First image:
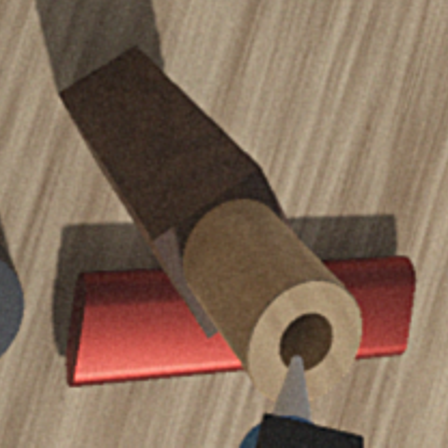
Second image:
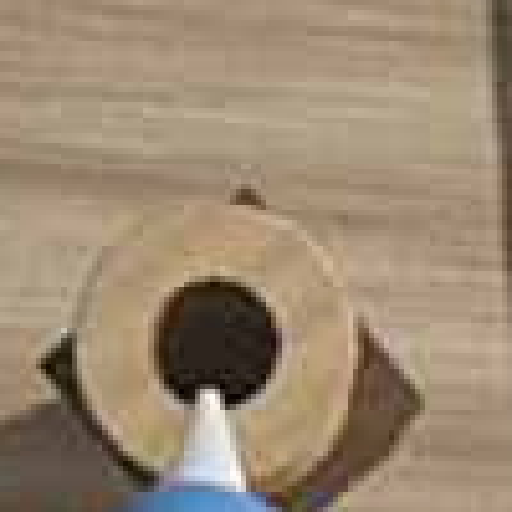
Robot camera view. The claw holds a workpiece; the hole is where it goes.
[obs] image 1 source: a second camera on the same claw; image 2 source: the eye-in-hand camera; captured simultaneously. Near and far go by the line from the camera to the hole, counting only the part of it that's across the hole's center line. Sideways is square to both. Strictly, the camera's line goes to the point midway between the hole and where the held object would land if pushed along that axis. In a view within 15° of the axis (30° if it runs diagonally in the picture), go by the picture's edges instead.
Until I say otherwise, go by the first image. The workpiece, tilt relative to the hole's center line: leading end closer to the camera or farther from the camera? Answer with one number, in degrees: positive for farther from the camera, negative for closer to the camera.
+19
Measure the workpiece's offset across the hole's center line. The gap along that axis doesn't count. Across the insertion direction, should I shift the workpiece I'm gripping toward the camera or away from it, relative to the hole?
I should shift it away from the camera.
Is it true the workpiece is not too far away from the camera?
Yes
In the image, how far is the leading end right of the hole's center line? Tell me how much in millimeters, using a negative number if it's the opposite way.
-3.5
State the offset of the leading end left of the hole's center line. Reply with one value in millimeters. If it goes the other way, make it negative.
+3.5
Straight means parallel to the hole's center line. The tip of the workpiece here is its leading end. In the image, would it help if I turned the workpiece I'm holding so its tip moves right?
No
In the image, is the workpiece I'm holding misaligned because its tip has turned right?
Yes
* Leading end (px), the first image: (296, 361)
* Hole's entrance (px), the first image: (306, 342)
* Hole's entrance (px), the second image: (213, 344)
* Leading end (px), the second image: (207, 401)
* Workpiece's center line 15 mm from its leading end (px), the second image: (202, 475)
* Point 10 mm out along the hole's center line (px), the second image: (209, 333)
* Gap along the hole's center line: 7.6 mm
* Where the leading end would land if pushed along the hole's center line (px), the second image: (211, 407)
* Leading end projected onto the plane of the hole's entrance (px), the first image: (281, 340)
